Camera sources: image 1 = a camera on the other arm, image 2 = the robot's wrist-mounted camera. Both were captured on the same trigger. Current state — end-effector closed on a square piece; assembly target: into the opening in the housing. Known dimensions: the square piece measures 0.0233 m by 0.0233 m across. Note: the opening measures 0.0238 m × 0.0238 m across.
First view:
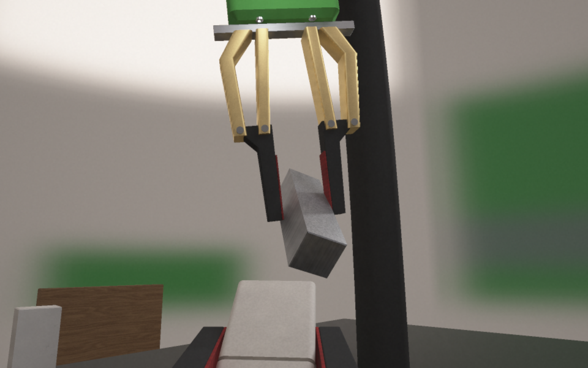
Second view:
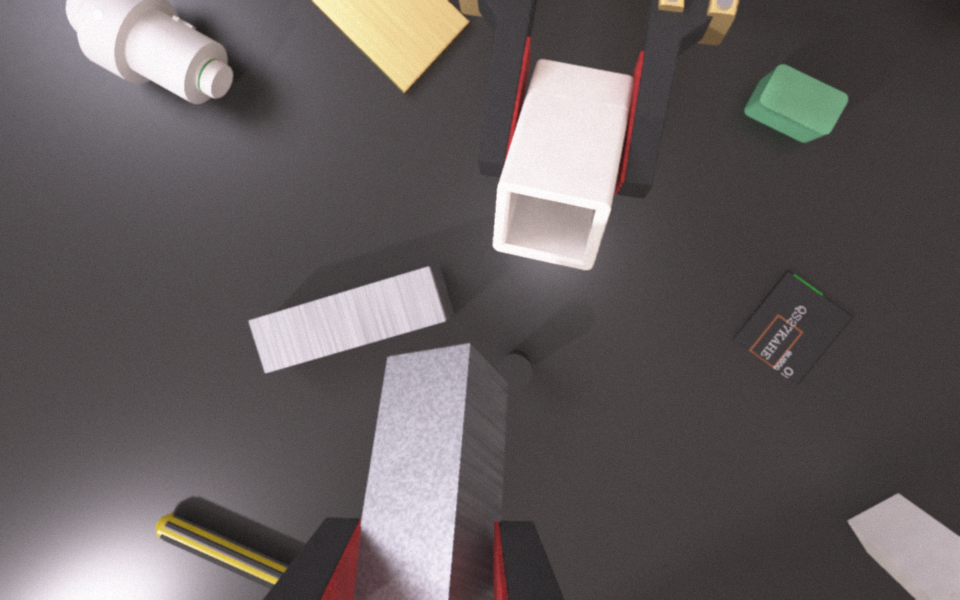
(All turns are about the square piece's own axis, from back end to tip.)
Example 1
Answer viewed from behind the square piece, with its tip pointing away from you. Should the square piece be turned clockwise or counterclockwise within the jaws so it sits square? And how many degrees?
Clockwise, 26°
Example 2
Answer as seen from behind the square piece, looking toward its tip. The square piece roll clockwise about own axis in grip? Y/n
No
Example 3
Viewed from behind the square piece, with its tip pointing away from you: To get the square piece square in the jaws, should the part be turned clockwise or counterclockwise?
Clockwise
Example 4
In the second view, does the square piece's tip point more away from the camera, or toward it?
Away
